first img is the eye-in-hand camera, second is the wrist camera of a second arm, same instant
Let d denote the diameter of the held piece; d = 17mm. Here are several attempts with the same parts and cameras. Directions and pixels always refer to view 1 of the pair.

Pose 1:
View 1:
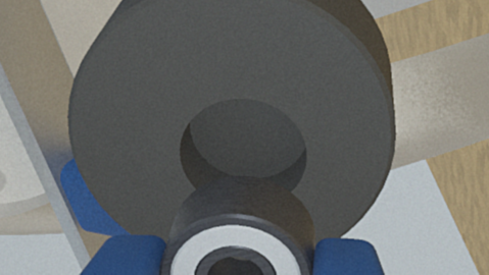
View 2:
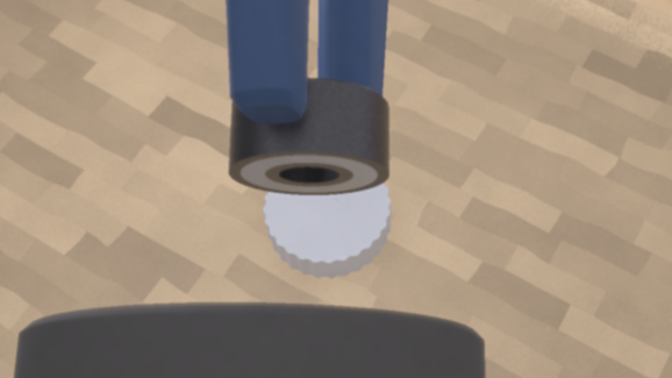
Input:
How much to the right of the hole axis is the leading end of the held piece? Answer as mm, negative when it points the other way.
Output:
2
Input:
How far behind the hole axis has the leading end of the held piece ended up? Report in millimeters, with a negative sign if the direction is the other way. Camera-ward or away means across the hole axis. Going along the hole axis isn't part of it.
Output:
1
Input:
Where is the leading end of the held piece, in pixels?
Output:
[244, 237]
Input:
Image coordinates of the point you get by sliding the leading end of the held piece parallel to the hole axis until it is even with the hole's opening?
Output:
[258, 161]
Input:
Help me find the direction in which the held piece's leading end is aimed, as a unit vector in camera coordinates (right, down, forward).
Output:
[0.00, -0.36, 0.93]

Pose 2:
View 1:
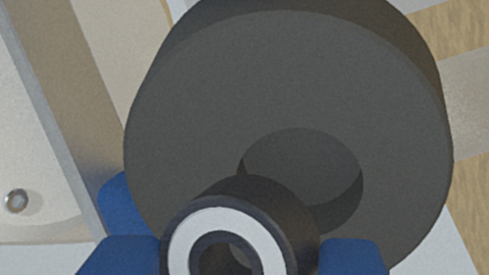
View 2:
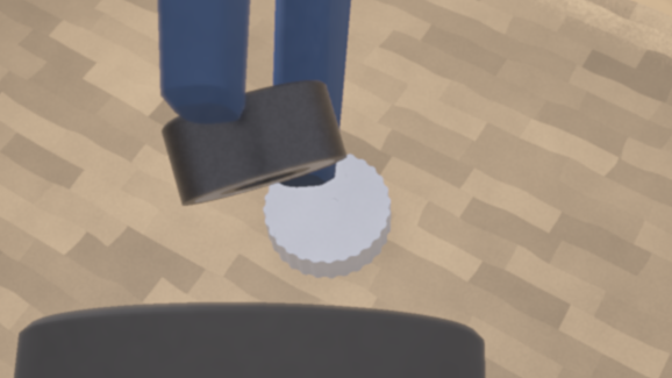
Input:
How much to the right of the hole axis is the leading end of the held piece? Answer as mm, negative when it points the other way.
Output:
-5
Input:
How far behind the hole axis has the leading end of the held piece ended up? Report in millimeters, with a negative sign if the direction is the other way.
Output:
-1
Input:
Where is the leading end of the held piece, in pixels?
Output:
[253, 243]
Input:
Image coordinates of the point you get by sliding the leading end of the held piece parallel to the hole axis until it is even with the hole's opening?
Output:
[265, 176]
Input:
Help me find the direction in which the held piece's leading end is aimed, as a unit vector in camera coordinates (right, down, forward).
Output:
[0.29, -0.12, 0.95]

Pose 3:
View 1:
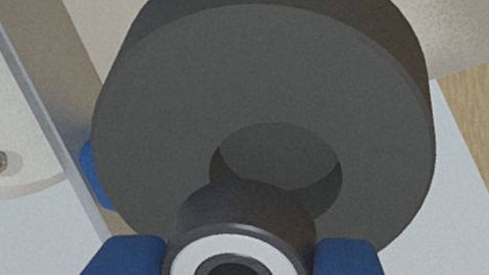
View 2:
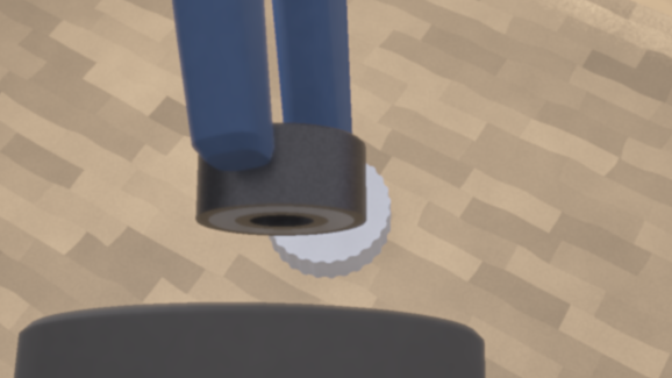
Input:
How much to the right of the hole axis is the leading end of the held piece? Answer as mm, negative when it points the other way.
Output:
-3
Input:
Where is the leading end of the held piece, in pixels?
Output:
[245, 235]
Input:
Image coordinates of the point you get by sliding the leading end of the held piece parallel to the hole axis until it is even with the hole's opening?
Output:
[255, 176]
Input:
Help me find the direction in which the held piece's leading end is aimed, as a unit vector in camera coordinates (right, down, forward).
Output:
[0.04, -0.46, 0.89]
